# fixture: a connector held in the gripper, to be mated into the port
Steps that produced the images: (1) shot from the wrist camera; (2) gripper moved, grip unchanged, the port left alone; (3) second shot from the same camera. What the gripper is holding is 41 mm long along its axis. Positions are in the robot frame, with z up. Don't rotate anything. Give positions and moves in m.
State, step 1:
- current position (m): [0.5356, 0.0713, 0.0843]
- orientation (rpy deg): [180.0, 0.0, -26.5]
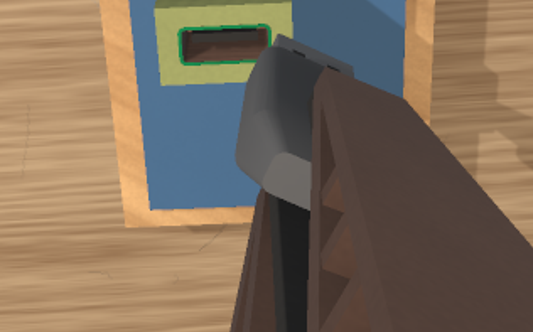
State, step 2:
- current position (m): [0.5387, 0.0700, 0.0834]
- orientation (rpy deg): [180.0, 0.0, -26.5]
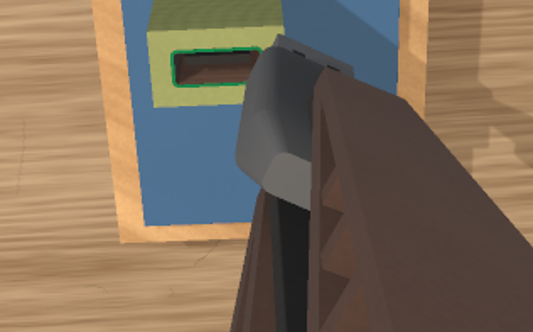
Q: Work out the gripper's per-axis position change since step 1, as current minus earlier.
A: [0.0031, -0.0013, -0.0009]
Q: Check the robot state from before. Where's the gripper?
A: [0.5387, 0.0700, 0.0834]
